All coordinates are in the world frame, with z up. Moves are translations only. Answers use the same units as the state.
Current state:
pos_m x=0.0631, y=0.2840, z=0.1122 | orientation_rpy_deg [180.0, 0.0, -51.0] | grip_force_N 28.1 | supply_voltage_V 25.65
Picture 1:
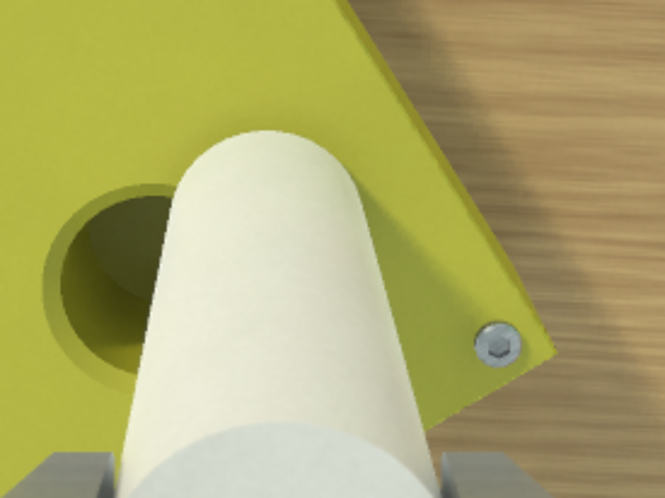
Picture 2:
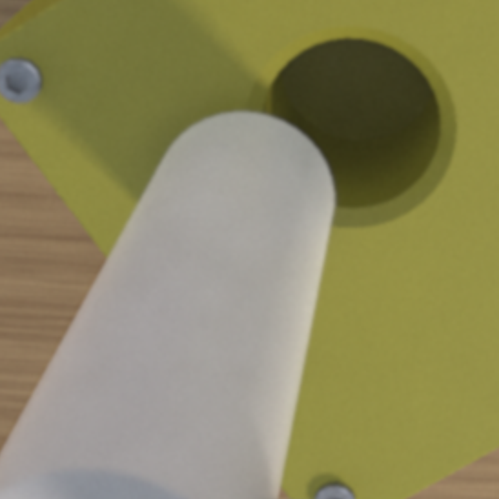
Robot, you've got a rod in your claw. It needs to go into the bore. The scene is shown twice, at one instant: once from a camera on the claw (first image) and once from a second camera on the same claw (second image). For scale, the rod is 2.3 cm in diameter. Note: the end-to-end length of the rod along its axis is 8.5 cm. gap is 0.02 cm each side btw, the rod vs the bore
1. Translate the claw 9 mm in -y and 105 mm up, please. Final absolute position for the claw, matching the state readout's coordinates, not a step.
x=0.0631, y=0.2750, z=0.2172
